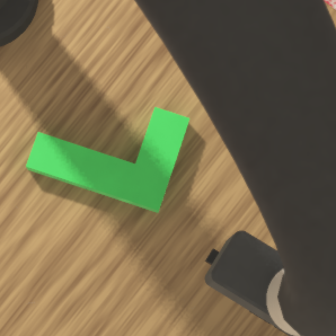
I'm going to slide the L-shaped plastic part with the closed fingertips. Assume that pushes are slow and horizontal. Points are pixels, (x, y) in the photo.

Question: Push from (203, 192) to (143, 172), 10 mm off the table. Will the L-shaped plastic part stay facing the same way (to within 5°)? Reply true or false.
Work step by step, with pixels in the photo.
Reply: In the photo, it goes mostly left.
The center of mass is at (118, 163).
The push's line passes through the center of mass.
Pushing left, through the center of mass, slides it with almost no turn.
Answer: true
